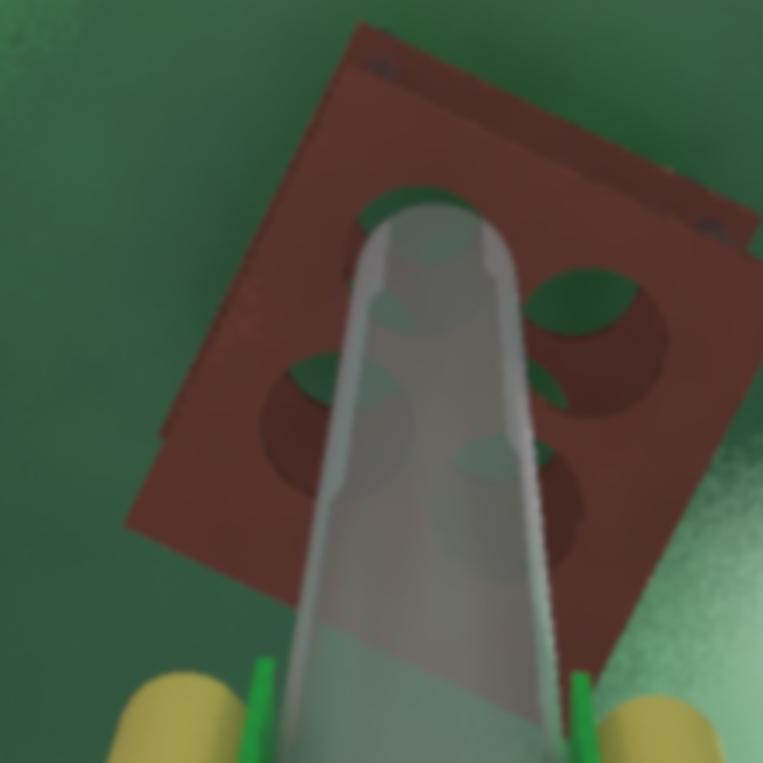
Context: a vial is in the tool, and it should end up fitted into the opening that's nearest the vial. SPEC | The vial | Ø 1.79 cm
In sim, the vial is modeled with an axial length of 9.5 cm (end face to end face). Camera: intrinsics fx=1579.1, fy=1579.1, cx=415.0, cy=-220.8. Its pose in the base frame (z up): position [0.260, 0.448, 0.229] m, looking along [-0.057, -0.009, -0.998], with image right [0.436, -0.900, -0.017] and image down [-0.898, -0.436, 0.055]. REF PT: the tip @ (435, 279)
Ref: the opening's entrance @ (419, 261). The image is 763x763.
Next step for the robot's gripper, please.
Move the vial 2 mm to the left and 2 mm away from the viewer. Then guide it straight in.
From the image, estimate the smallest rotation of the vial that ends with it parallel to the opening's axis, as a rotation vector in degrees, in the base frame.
[0, 0, 0]
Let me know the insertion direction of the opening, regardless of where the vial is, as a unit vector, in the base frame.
[0.00, 0.00, -1.00]
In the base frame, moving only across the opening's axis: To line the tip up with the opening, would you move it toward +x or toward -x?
-x
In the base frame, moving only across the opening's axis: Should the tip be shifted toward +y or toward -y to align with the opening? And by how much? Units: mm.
1 mm +y
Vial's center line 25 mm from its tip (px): (432, 374)
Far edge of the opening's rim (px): (417, 337)
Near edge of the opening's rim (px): (421, 184)
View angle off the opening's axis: 20°
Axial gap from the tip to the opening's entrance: 11 mm
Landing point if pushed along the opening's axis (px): (436, 244)
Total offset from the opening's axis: 3 mm
